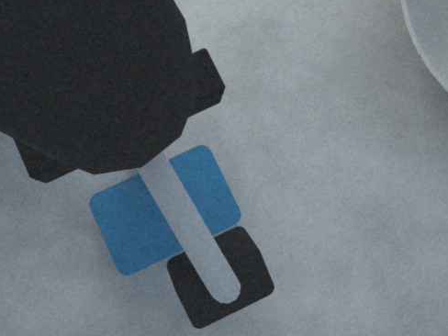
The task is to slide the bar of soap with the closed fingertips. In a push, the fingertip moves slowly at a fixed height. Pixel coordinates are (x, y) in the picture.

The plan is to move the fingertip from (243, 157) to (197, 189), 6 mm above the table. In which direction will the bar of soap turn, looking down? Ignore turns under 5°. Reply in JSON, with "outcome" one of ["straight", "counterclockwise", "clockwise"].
{"outcome": "straight"}
